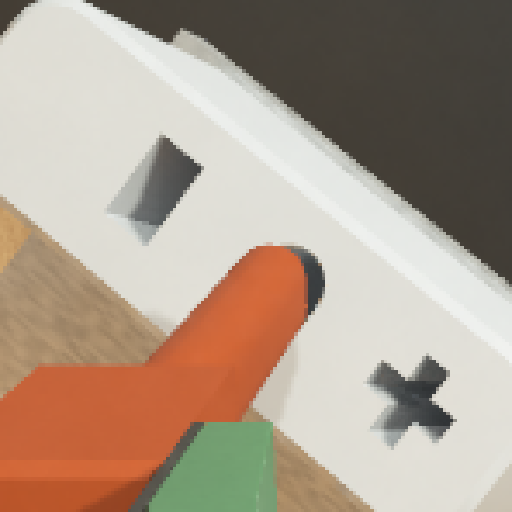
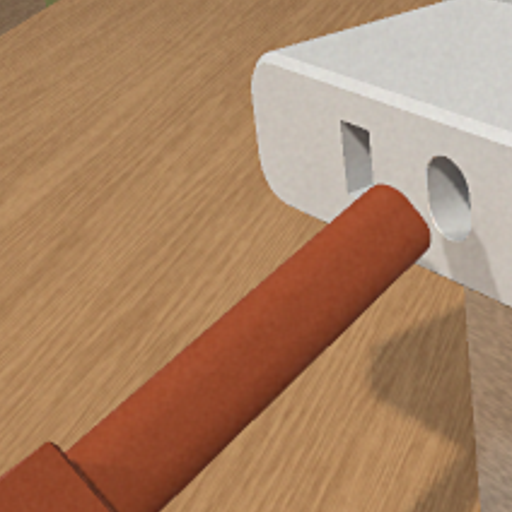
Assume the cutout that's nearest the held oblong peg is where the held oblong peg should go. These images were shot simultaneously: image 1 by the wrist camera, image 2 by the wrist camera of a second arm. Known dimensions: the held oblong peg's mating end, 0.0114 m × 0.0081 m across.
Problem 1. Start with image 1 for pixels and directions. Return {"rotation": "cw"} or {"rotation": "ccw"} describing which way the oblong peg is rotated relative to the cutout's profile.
{"rotation": "ccw"}
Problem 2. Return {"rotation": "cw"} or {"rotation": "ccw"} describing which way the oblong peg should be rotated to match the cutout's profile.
{"rotation": "cw"}
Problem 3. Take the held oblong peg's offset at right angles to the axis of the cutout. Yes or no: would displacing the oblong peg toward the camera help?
No
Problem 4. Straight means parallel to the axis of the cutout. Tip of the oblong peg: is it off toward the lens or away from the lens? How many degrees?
Away from the lens, 14°
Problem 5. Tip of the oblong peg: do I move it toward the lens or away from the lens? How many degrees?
Toward the lens, 14°
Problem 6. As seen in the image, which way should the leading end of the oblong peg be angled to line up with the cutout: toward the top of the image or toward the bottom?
bottom
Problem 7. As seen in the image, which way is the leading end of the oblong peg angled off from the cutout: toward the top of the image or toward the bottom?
top
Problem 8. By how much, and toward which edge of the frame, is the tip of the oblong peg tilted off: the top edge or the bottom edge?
14° toward the top edge
